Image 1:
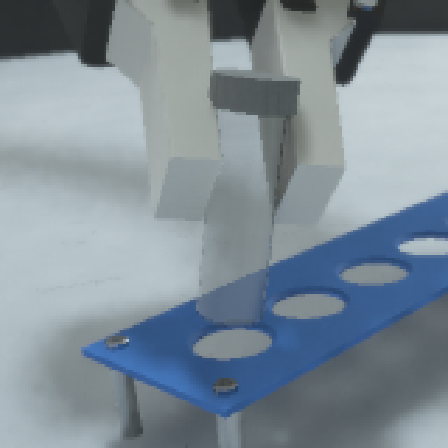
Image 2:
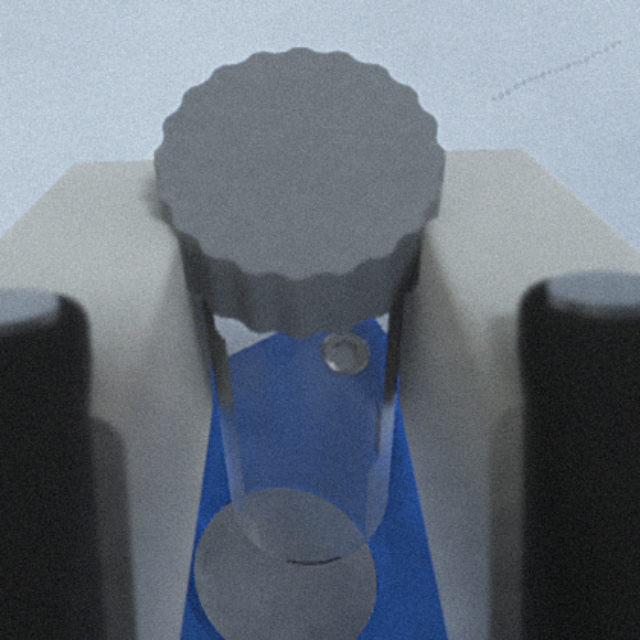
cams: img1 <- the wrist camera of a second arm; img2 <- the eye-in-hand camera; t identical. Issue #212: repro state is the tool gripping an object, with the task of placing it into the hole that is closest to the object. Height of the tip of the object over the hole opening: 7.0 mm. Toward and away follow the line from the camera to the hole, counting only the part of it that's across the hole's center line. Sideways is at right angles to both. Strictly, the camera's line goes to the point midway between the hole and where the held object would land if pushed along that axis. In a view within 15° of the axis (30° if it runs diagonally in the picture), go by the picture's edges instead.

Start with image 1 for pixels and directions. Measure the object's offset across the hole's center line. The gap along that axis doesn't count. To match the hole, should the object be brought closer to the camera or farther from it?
Farther
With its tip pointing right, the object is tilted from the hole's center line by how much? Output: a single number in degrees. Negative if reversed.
-11
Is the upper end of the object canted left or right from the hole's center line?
Right
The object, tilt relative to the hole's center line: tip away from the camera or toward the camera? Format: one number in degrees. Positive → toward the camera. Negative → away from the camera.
2
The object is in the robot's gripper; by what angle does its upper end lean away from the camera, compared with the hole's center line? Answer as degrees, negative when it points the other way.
2
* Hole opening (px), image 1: (232, 338)
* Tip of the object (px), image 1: (229, 315)
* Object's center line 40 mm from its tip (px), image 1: (250, 117)
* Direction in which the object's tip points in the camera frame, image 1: [-0.14, 0.92, 0.35]
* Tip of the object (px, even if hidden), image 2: (309, 494)
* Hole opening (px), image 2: (288, 568)
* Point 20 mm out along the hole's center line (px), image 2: (330, 473)
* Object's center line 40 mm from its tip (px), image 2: (301, 235)
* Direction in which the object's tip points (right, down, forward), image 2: [0.03, 0.58, 0.81]
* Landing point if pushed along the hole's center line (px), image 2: (295, 525)
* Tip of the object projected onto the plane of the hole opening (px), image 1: (232, 347)
